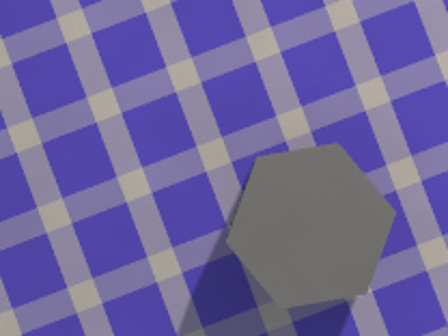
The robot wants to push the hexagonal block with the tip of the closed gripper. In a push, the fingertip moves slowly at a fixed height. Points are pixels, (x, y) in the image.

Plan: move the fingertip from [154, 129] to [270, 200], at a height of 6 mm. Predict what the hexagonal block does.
It slides along with almost no turn.

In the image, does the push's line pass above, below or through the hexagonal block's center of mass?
Through it

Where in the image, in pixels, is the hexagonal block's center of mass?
[309, 223]

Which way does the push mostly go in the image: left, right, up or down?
right
